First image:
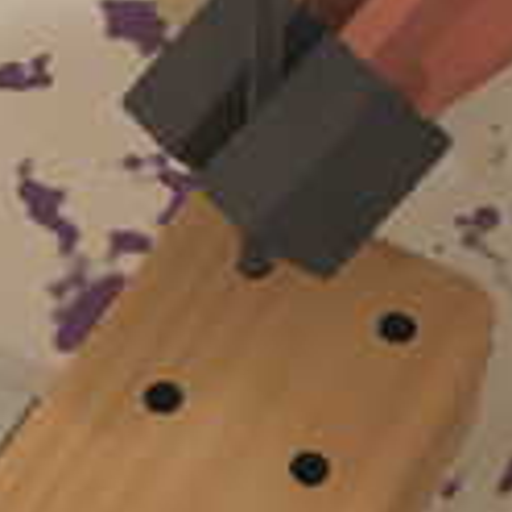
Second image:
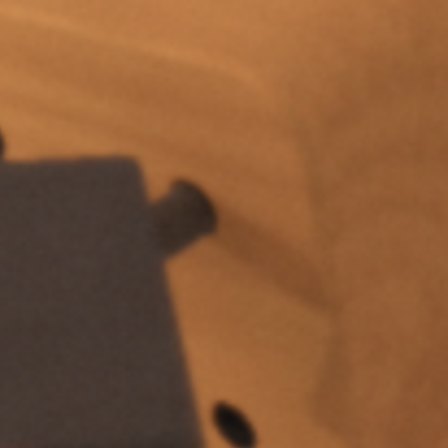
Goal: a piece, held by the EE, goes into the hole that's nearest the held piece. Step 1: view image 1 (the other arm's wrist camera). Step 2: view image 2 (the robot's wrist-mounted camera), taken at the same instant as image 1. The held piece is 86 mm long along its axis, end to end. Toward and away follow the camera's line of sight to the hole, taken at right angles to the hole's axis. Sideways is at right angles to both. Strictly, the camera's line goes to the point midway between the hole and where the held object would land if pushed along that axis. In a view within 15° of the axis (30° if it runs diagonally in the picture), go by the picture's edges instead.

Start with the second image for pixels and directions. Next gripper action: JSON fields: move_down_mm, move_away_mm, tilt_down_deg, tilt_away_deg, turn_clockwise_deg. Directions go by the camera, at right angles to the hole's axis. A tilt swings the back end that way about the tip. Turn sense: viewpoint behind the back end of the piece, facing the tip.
{"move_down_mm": -0.1, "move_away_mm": 0.0, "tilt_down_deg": 0, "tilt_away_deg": 0, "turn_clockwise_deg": 0}
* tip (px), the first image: [256, 262]
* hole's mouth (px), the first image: [255, 263]
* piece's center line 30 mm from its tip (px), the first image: [265, 76]
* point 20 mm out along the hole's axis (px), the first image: [259, 144]
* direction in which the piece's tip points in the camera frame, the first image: [-0.02, 0.55, 0.83]
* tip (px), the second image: [192, 210]
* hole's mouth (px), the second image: [193, 207]
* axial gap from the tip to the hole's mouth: 0 mm
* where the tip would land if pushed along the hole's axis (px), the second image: [194, 208]
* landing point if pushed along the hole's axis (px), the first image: [256, 263]
